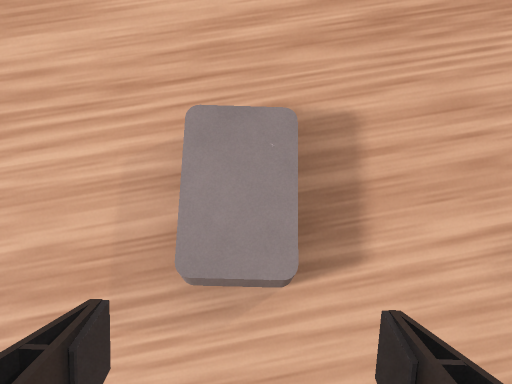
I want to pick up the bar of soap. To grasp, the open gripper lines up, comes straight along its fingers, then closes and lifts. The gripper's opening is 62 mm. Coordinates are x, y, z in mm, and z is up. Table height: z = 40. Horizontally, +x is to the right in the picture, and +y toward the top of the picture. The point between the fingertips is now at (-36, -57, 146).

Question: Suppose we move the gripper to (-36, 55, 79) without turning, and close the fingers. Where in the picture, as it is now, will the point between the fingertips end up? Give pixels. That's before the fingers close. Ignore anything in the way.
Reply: (246, 69)

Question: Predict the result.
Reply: The fingers miss it, and close on air.

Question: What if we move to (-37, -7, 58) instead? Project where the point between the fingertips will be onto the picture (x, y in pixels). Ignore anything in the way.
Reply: (244, 224)

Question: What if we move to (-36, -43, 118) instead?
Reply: (244, 291)
